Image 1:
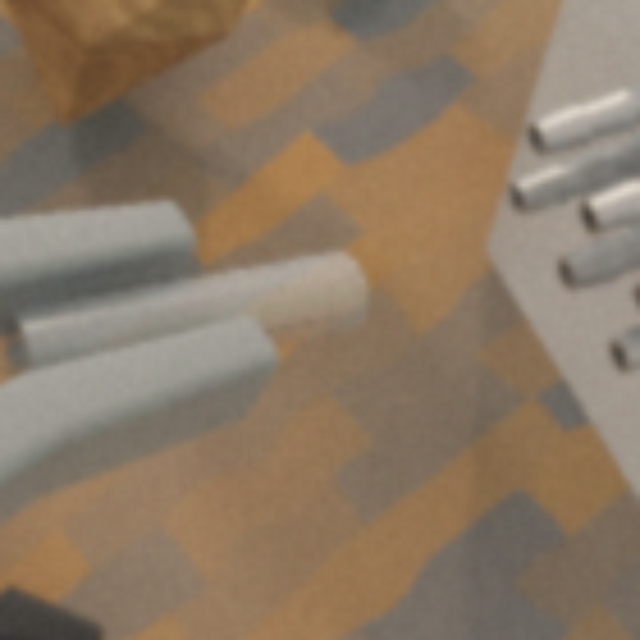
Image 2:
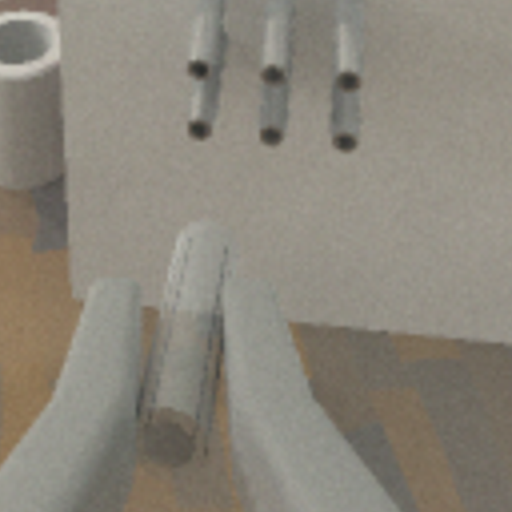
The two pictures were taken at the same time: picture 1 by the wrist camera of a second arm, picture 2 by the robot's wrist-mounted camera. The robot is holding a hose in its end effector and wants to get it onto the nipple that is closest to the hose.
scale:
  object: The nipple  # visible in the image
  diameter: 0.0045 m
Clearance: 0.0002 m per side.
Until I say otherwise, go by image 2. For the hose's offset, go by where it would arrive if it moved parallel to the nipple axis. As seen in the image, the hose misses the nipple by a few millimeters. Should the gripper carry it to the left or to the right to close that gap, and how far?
To the left, 3.4 mm
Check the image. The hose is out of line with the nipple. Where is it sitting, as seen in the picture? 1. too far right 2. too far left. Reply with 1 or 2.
1
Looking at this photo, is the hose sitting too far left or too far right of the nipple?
It's sitting too far right.
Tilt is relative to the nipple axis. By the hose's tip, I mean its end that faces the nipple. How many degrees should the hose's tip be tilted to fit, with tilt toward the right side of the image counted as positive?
-2°
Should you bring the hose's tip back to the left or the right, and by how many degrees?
The left, 2°
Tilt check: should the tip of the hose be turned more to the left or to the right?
left
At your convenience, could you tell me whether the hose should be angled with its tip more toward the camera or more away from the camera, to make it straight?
Toward
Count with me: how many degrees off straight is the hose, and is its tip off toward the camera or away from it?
14 degrees, away from the camera.
